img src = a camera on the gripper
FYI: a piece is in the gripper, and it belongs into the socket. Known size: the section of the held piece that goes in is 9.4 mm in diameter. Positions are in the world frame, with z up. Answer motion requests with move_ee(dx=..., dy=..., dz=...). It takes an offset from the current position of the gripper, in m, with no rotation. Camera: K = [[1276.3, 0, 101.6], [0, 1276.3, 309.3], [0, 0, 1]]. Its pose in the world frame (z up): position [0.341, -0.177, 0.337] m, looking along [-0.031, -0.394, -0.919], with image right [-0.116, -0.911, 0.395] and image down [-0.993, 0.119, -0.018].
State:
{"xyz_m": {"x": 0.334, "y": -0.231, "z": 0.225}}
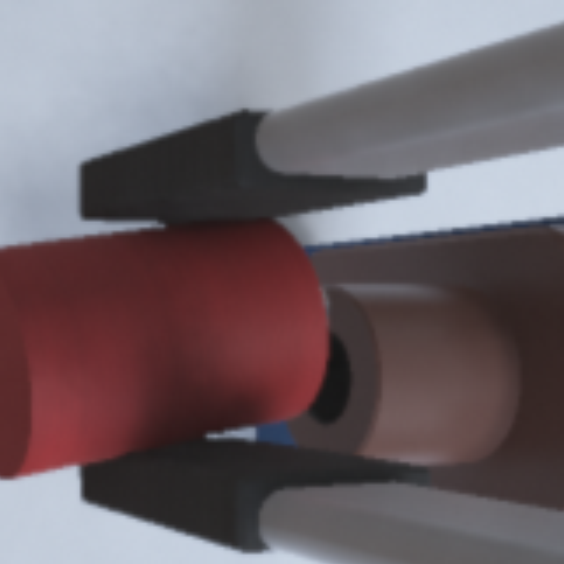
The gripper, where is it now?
{"x": 0.334, "y": -0.231, "z": 0.225}
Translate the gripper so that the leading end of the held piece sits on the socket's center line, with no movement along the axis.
move_ee(dx=-0.007, dy=0.001, dz=-0.012)
